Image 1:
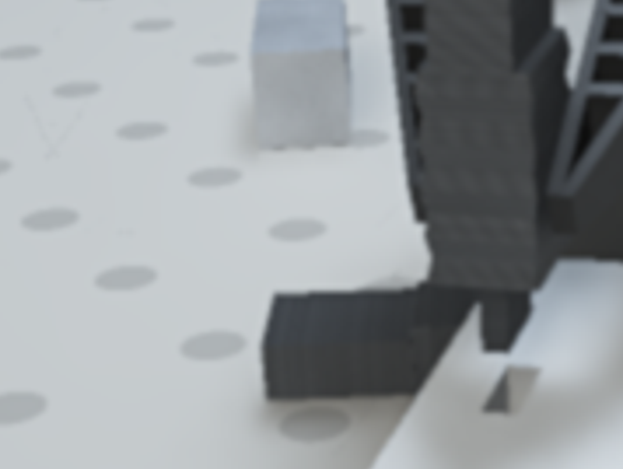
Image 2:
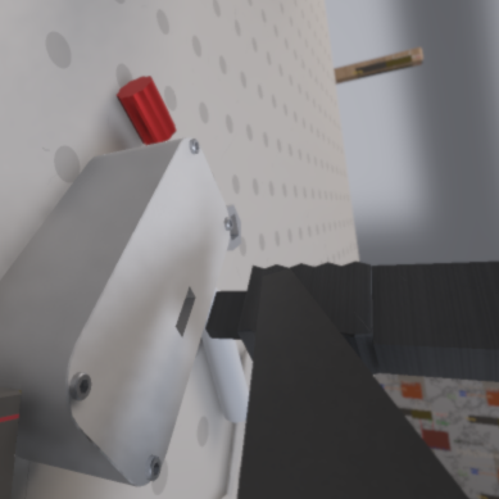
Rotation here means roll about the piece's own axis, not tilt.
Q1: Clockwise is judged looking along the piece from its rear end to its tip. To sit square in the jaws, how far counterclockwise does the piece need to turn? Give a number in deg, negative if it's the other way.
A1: 0

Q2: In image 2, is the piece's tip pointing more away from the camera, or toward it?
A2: Away
